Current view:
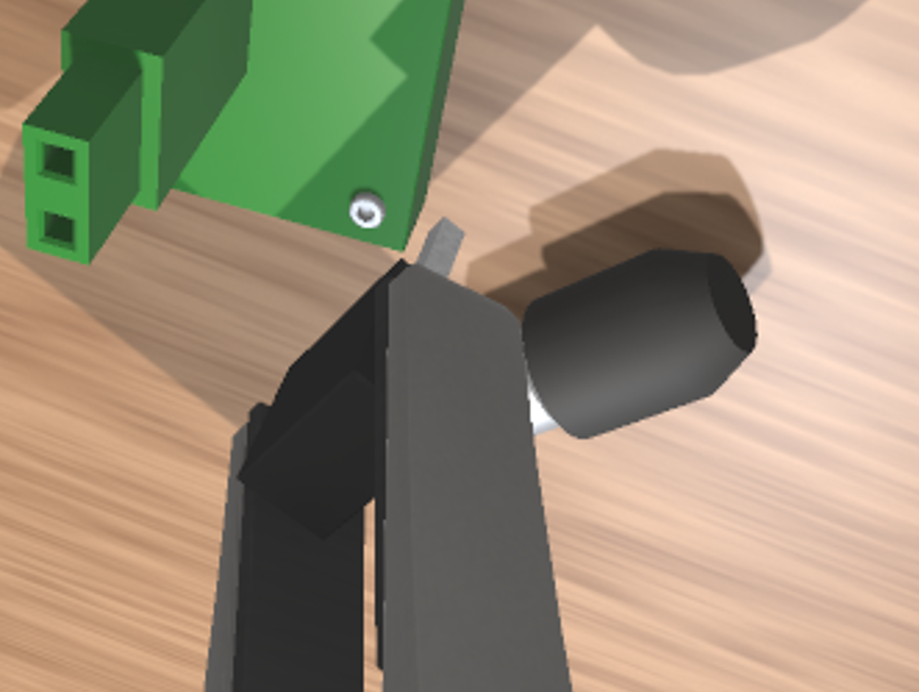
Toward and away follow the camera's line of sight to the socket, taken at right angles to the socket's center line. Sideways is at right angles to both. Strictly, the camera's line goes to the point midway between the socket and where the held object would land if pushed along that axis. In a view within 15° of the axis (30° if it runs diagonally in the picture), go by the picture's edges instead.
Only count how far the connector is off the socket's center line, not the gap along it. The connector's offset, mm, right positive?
32.0 mm
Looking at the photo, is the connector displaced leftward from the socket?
No
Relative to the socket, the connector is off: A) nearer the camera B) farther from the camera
A
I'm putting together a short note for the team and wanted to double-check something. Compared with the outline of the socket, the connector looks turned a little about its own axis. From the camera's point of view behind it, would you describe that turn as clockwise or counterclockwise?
Clockwise
